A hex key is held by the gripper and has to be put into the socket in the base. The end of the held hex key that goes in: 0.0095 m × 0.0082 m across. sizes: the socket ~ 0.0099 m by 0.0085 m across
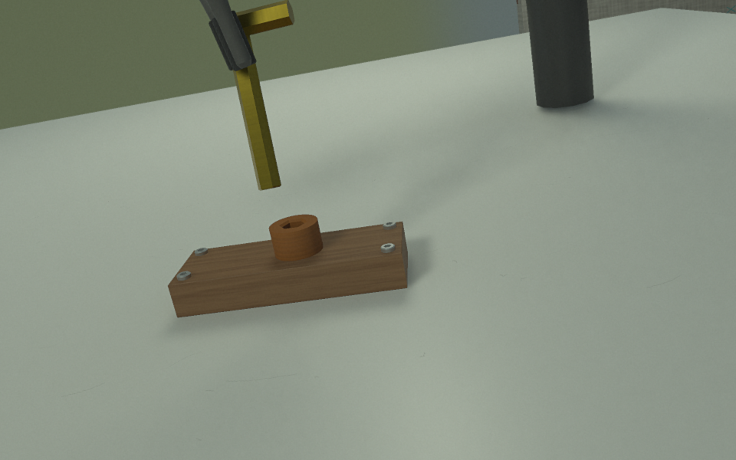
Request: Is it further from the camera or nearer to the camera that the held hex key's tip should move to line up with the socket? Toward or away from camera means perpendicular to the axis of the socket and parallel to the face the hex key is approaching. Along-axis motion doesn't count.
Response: further
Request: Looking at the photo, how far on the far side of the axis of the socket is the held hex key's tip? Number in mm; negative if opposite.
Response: -9.9
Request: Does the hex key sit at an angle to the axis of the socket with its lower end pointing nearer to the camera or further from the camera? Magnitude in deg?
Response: nearer, 16.0 degrees
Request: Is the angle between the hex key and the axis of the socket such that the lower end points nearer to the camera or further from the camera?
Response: nearer
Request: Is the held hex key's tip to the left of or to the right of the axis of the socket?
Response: left
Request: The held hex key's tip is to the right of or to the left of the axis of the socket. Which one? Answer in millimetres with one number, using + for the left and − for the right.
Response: +5.8
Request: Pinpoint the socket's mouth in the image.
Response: [293, 223]
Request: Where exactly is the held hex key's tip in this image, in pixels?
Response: [270, 188]
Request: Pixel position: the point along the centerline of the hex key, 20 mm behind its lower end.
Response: [259, 138]
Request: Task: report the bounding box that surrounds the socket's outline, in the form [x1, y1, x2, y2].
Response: [282, 219, 304, 227]
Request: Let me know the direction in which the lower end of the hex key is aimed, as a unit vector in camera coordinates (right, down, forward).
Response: [0.20, 0.98, 0.08]
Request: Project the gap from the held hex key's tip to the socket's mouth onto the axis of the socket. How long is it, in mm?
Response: 19.3 mm
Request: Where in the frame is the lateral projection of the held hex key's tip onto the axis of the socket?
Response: [283, 179]
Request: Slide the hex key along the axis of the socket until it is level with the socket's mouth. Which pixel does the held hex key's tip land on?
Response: [280, 234]
